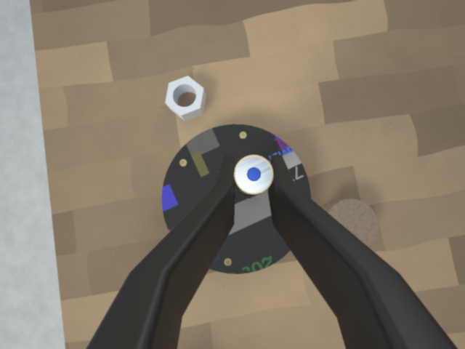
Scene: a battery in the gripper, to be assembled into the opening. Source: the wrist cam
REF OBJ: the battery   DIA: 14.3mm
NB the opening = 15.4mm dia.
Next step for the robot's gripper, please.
It's lined up and straight, so slide it straight in.
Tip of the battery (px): (248,181)
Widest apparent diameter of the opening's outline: 27 px
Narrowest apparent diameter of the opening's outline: 27 px
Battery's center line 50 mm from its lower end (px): (253,174)
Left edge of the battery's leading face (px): (235,181)
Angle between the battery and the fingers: 40°
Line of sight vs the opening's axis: 4°
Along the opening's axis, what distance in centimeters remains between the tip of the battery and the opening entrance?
Unclear when looking along the axis: about 0.00 to 1.30 cm. A side view would settle it.
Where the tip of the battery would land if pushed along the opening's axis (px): (248,182)
